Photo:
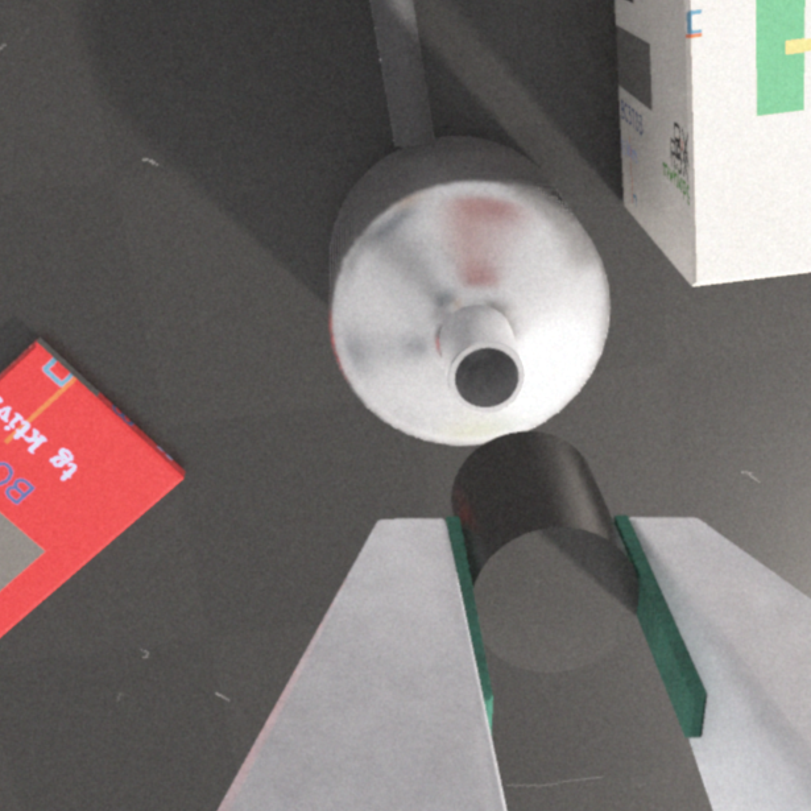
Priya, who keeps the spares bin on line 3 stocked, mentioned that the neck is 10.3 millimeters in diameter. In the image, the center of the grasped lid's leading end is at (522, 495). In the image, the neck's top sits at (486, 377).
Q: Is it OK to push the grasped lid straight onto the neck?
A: Yes. It's lined up and straight, so slide it straight on.
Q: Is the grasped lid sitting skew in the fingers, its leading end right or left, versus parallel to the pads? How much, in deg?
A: 0°
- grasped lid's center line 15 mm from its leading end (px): (544, 566)
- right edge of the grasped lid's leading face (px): (592, 475)
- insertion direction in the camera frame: [-0.03, -0.38, 0.92]
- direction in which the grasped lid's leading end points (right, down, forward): [-0.03, -0.38, 0.92]
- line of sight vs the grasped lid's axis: 28°
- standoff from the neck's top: 33.4 mm
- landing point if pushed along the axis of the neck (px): (488, 379)
